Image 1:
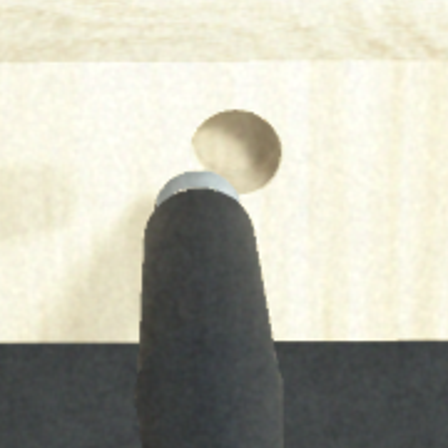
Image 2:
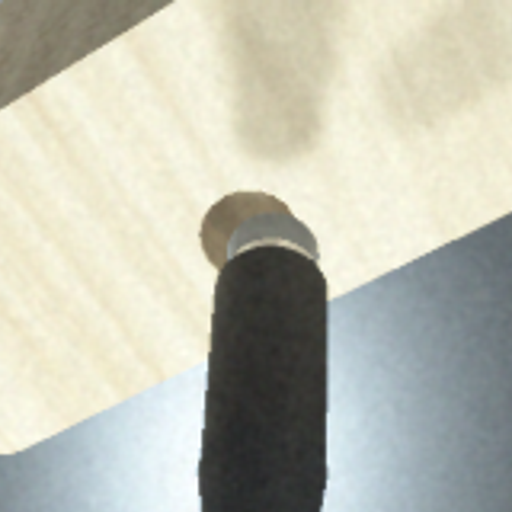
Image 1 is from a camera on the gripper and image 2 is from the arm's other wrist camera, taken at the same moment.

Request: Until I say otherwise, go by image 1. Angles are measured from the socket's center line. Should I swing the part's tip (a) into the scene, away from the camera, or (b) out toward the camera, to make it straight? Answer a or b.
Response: b

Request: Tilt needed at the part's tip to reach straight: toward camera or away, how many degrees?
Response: Toward, 2°

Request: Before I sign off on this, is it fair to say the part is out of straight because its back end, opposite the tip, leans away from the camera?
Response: No

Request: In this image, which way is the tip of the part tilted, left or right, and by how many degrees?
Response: Left, 3 degrees

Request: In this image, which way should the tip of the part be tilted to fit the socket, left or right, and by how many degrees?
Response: Right, 3 degrees

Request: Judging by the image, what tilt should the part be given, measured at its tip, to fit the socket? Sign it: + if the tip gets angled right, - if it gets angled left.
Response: 3°

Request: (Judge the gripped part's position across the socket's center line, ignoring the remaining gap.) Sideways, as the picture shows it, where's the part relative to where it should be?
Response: Too far left

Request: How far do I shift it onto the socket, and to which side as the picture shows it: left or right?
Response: 5 mm to the right

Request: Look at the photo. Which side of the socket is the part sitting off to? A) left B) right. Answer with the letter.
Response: A

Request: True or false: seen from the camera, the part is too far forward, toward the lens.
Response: False

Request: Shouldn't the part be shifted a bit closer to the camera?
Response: Yes
